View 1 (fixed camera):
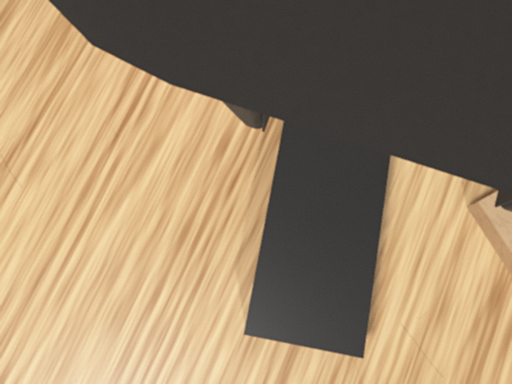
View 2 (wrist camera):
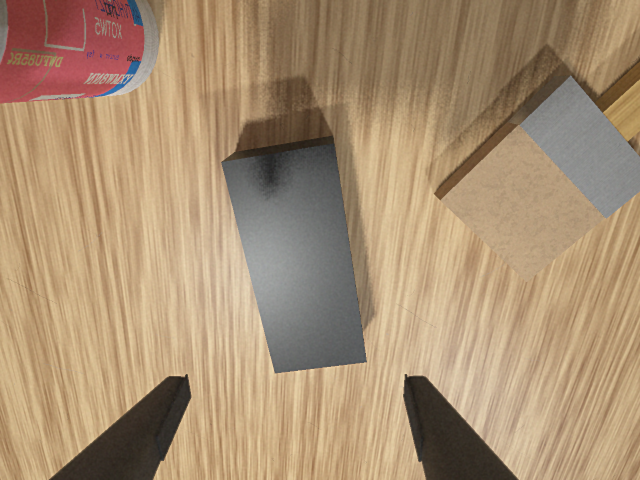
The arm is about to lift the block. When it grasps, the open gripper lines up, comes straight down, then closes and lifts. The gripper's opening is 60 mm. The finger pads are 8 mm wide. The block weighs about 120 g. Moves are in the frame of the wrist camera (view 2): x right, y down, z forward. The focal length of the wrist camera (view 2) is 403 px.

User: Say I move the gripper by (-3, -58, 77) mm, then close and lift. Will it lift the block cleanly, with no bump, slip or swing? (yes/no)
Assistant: yes
